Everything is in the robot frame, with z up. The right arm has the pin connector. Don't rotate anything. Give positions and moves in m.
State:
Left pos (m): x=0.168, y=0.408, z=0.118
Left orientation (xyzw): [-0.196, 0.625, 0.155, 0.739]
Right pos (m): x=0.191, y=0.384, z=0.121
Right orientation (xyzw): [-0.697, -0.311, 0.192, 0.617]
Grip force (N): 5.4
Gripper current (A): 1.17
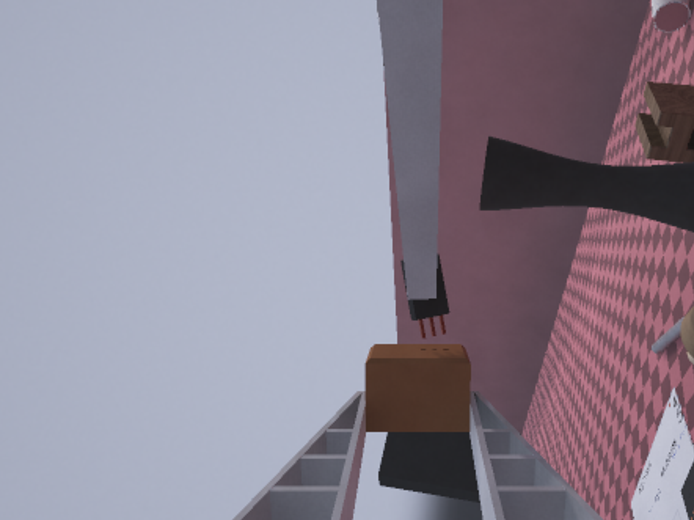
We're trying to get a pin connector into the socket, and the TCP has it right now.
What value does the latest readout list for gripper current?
1.17 A
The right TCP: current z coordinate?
0.121
